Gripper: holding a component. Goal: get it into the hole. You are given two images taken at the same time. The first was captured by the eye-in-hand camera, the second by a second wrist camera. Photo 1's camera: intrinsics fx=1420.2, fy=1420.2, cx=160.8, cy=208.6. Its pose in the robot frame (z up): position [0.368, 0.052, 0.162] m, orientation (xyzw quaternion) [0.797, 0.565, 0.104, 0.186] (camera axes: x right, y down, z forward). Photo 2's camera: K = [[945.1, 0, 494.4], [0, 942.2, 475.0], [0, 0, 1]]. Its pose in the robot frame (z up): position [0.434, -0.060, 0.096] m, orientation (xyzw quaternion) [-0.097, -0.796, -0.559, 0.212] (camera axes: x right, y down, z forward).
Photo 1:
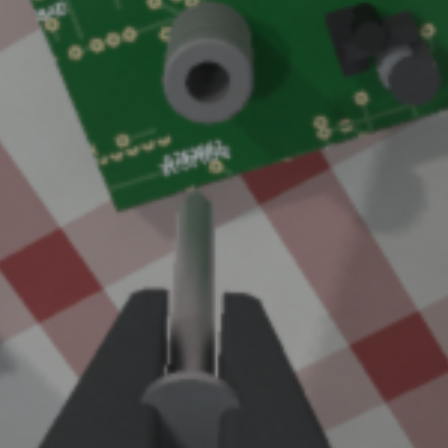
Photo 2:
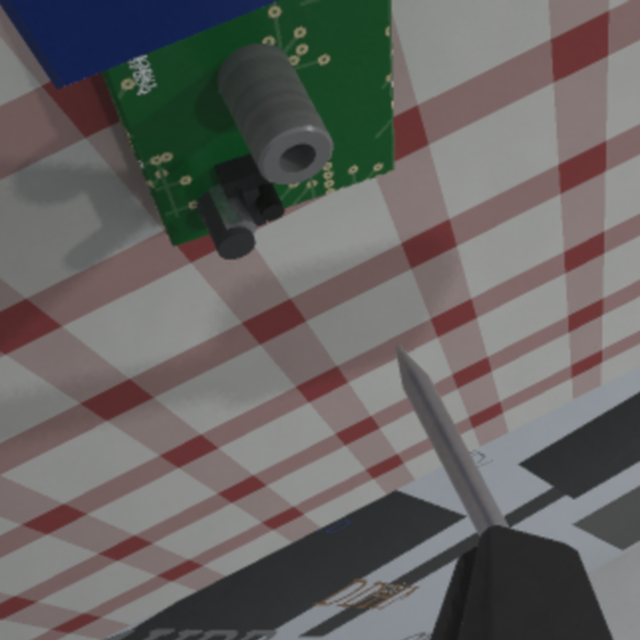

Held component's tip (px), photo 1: [196, 191]
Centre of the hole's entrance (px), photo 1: [207, 82]
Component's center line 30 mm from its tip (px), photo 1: [191, 365]
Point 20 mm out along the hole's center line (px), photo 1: [204, 154]
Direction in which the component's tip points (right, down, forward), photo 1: [0.03, -0.40, 0.91]
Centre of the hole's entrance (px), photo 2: [297, 158]
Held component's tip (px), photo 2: [397, 346]
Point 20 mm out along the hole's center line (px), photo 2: [364, 289]
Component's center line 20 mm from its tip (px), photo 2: [477, 499]
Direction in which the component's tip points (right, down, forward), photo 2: [-0.45, -0.85, 0.27]
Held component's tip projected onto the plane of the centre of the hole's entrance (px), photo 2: [298, 155]
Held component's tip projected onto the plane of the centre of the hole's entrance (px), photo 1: [202, 82]
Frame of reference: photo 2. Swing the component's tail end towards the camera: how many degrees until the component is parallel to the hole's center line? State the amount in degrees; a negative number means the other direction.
0.8
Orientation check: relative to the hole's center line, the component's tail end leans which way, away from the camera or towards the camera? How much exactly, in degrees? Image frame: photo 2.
Away, 0.8°
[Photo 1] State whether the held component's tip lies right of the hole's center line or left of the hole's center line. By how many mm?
Left, 0.6 mm
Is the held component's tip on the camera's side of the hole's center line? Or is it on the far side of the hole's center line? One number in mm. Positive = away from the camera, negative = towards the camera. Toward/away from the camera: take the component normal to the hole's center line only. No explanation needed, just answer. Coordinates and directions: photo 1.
0.0
